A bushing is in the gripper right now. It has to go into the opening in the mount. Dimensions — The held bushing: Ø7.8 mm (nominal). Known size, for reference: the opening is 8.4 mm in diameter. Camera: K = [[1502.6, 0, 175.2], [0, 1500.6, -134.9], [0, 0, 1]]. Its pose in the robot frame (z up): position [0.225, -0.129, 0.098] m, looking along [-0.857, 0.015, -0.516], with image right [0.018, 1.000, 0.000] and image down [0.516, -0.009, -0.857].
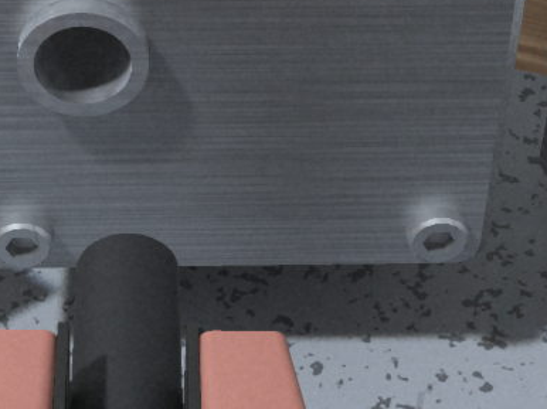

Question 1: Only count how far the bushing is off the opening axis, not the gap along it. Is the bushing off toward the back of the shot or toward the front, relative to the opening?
Toward the back

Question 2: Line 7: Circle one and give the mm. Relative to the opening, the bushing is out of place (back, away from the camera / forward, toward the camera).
Back, away from the camera, 5.4 mm

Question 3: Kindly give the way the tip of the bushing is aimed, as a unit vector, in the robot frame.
[-1.00, -0.01, 0.00]

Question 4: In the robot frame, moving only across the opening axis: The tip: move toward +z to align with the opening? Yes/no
yes

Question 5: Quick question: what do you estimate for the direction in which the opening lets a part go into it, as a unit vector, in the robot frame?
[-1.00, 0.00, 0.00]

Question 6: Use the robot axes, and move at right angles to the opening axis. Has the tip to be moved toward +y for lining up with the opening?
no

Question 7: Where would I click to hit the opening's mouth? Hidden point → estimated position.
(82,65)

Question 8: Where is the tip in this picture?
(127,270)

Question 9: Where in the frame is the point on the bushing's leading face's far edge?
(125,306)

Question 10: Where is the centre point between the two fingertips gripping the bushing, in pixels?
(126,405)

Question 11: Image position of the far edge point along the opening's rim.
(81,103)

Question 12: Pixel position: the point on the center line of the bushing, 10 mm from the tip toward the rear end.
(126,375)

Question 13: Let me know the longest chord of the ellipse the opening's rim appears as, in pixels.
98

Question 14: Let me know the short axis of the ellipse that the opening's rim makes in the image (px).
77

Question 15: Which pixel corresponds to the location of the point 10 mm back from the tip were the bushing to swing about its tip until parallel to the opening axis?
(125,375)

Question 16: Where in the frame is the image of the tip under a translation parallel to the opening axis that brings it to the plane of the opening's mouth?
(129,116)
